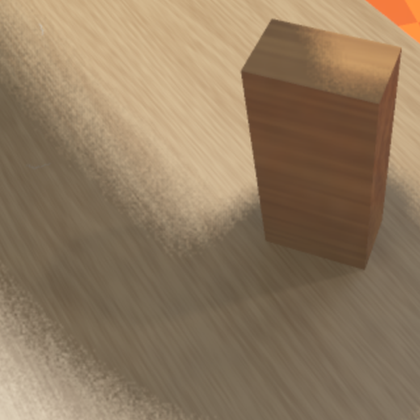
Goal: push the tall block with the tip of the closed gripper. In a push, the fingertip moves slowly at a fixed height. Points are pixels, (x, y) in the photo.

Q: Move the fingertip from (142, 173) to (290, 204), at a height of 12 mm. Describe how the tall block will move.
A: It slides along with almost no turn.
